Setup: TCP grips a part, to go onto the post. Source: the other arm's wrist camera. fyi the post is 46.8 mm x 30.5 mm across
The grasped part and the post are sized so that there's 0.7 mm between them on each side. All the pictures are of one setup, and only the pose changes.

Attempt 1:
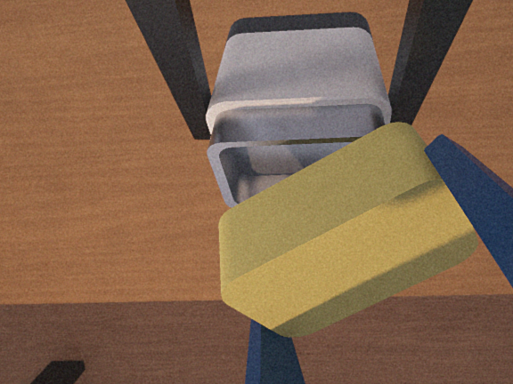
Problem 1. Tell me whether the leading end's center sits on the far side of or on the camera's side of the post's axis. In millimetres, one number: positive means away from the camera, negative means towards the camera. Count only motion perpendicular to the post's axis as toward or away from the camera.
-2.1

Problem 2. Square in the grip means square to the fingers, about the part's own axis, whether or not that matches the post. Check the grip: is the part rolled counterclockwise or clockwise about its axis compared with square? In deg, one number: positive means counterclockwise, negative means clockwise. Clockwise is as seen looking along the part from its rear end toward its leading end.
-25.0

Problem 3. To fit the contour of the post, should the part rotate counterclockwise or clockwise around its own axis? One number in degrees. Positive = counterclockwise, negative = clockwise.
-23.7

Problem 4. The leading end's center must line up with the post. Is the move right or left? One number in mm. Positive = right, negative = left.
-8.6

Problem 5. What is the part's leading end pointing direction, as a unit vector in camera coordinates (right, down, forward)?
[-0.21, -0.58, 0.78]

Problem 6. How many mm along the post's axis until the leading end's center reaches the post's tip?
11.3 mm

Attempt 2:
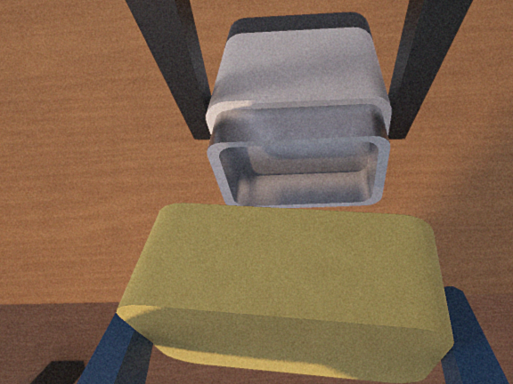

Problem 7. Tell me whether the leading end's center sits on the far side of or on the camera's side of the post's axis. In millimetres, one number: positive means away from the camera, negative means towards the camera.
-8.7

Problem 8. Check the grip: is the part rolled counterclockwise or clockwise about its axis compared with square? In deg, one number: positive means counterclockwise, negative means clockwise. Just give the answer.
-2.9

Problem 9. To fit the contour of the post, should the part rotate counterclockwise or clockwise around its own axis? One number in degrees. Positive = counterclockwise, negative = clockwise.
0.4

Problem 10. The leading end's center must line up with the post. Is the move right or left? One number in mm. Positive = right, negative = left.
1.2

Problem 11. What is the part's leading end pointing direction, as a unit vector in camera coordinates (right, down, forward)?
[0.09, -0.69, 0.71]

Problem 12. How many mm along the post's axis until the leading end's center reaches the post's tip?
26.0 mm

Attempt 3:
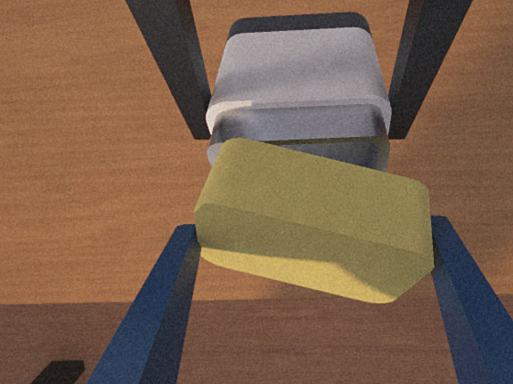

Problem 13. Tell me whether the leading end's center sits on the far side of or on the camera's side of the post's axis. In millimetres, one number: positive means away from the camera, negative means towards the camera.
-0.4

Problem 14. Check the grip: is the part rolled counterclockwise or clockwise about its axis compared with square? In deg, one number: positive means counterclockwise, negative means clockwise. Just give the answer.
-12.6

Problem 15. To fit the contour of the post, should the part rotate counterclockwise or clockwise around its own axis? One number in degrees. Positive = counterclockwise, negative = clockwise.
12.8

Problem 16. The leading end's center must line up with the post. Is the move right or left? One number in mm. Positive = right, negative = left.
-3.9

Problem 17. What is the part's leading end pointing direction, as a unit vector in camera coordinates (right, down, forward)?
[0.18, -0.72, 0.67]

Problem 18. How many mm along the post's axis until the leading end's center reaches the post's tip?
6.4 mm

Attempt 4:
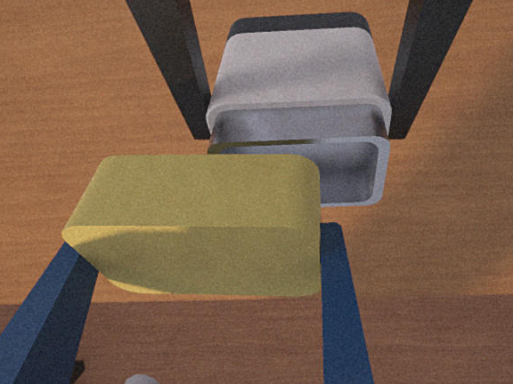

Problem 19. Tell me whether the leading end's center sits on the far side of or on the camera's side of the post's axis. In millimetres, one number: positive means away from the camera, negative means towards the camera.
-0.5

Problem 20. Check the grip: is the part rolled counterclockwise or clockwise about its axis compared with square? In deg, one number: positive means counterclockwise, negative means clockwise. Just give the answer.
-0.2

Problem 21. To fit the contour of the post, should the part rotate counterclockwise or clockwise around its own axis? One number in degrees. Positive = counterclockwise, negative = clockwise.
0.3

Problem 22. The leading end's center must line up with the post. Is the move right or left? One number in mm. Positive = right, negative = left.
20.6

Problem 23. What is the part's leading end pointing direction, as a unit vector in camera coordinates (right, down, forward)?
[0.04, -0.70, 0.71]

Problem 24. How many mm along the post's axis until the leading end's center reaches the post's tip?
8.8 mm

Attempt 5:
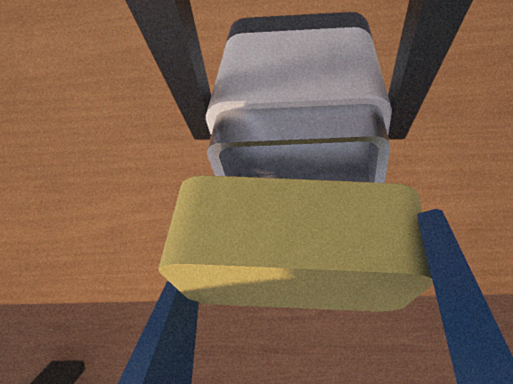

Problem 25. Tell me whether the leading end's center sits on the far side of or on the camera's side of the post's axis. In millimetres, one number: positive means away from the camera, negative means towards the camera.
-4.3

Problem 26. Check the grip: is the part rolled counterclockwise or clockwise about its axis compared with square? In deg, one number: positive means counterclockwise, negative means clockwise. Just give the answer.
-29.1

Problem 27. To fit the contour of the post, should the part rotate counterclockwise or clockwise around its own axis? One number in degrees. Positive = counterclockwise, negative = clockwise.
4.7

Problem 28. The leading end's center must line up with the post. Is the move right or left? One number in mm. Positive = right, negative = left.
0.4

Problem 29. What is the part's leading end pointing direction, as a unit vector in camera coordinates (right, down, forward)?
[0.04, -0.79, 0.61]

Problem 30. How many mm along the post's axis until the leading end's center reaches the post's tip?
14.0 mm

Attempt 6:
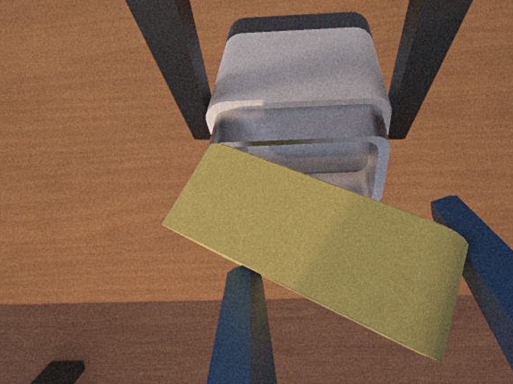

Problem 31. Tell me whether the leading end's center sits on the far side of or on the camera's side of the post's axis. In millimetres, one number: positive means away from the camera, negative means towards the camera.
-13.3

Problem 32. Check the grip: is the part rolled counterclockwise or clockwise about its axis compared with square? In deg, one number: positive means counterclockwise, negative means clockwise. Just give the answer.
-4.0

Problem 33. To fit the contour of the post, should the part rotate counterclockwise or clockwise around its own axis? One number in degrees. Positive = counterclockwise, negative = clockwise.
-2.1

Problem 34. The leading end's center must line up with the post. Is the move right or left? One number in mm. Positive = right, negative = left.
-6.7

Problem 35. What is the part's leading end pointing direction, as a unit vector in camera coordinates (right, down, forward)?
[0.41, -0.82, 0.41]

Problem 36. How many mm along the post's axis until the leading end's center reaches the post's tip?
18.6 mm

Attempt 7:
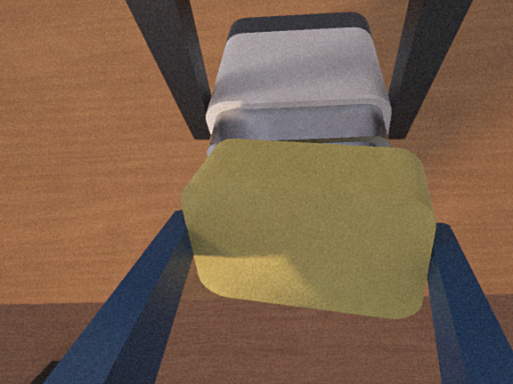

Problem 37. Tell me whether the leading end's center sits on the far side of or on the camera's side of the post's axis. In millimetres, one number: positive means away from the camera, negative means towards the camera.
-2.2

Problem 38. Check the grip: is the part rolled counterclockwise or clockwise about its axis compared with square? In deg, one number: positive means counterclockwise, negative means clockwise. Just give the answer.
0.1

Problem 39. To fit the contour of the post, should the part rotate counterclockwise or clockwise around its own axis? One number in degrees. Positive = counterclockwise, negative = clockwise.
0.0

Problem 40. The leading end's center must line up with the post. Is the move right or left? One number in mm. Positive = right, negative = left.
-3.5

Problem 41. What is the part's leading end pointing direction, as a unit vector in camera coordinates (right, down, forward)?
[0.17, -0.46, 0.87]

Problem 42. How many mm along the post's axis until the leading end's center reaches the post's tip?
9.2 mm

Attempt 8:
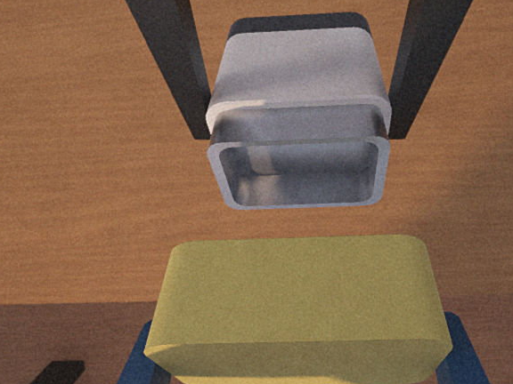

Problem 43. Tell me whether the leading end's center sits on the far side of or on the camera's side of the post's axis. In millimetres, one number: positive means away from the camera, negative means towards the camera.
0.0

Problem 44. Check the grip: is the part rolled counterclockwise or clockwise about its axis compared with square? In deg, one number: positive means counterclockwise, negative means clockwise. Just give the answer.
0.0

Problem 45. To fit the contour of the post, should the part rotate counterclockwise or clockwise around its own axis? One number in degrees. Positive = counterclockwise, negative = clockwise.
0.0

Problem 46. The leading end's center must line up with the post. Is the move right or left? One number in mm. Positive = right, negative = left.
0.0

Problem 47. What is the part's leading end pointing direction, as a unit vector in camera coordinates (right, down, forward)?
[0.00, -0.69, 0.72]

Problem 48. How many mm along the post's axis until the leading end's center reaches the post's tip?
26.9 mm
